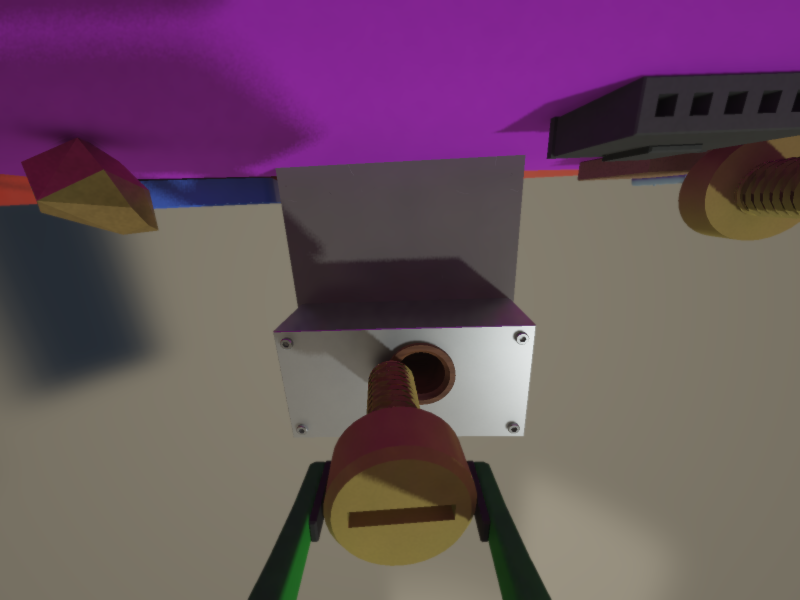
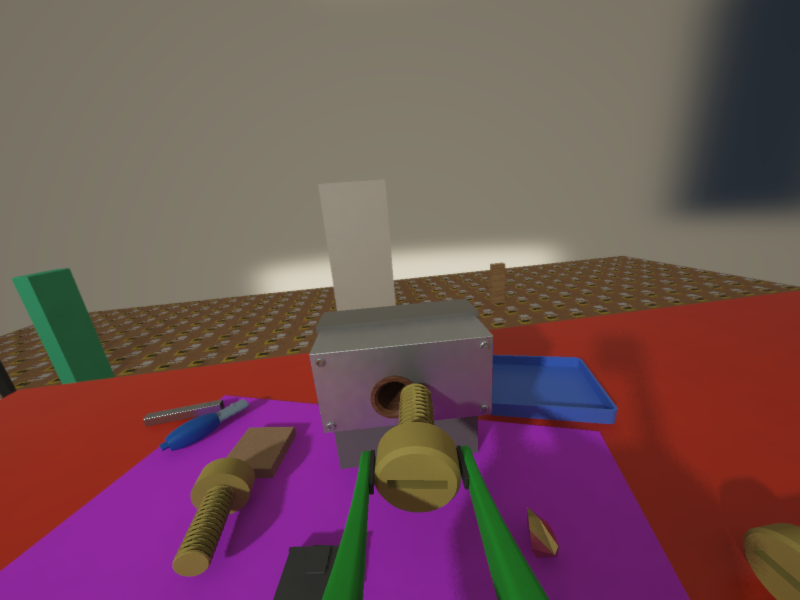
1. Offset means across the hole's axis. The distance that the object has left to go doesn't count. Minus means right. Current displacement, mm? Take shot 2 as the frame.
-13 mm
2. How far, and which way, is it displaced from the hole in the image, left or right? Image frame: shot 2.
13 mm right
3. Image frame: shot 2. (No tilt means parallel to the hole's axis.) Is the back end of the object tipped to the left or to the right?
left
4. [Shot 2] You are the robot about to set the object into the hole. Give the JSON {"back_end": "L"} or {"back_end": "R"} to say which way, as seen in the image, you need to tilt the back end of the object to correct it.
{"back_end": "R"}
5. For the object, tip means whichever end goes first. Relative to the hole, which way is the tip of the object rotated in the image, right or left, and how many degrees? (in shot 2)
Right, 7 degrees
